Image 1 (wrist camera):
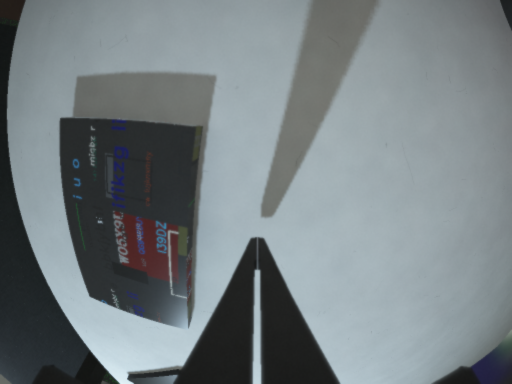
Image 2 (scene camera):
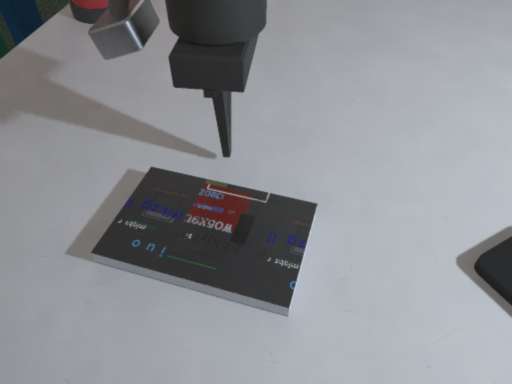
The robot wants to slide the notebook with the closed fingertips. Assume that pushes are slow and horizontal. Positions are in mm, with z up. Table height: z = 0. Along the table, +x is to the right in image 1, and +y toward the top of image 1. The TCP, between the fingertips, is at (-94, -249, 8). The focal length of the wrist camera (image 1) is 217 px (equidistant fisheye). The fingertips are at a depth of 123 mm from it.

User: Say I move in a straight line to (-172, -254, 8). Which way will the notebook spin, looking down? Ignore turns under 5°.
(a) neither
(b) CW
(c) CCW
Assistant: a
